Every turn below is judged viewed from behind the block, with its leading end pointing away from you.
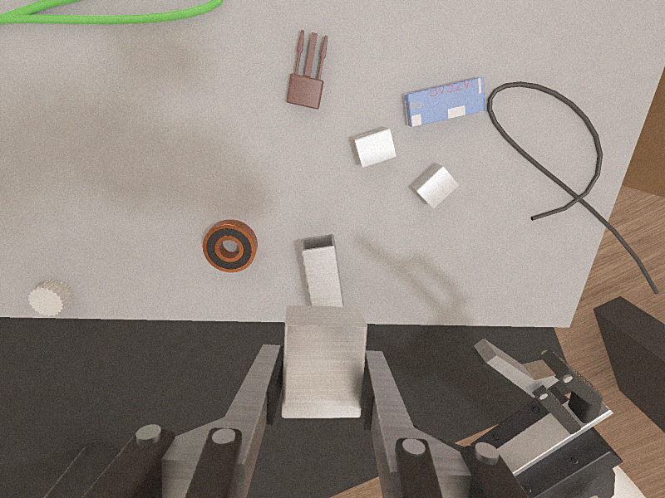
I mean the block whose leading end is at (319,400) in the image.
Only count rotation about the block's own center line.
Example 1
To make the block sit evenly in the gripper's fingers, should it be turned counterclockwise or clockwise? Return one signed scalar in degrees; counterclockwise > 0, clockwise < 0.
-5

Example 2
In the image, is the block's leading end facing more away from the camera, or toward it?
Away
